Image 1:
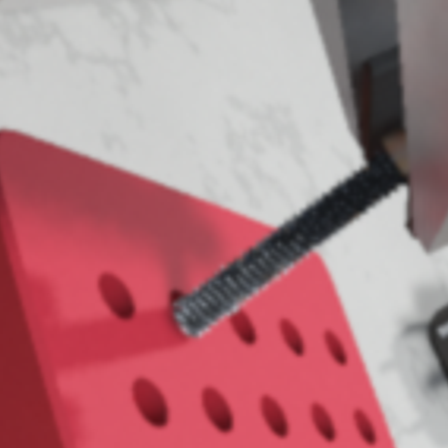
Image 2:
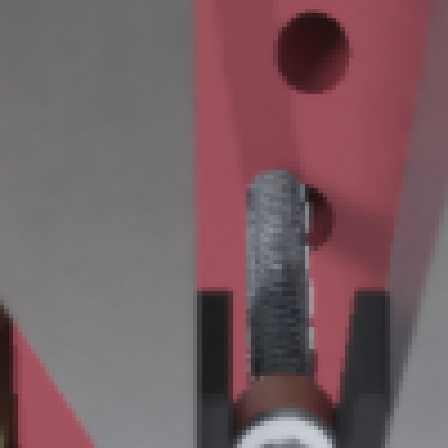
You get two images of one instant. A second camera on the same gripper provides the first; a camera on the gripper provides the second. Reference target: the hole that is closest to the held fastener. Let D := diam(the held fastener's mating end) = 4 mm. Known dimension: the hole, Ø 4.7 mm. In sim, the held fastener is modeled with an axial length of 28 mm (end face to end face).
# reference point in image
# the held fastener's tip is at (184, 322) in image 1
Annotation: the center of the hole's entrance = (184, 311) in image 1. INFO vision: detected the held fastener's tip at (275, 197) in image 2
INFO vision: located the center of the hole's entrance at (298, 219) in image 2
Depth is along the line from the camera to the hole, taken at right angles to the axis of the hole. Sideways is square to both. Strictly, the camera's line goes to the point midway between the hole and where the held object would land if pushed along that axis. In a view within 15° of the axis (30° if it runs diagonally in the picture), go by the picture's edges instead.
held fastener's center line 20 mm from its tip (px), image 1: (357, 193)
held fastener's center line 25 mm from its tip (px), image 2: (283, 425)
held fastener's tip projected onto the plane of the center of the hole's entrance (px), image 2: (276, 194)
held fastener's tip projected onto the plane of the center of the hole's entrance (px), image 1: (180, 324)
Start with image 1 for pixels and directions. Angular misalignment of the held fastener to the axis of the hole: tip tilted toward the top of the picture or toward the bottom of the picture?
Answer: down
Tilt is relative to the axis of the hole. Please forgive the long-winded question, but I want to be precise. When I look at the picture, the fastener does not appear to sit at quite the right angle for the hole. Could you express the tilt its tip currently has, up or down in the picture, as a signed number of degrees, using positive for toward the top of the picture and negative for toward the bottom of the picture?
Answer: -6°
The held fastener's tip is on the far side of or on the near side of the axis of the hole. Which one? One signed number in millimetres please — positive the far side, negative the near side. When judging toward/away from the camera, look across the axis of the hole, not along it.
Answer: -2
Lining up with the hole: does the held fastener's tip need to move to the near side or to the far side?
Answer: far side
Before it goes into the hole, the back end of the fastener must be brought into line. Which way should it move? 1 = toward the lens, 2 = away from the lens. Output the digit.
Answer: 1
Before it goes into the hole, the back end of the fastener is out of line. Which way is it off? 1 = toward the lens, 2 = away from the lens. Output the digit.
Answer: 2
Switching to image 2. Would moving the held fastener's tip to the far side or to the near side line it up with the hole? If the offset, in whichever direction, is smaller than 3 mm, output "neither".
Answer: neither
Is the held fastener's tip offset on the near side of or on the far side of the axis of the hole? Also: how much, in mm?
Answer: near side, 1 mm
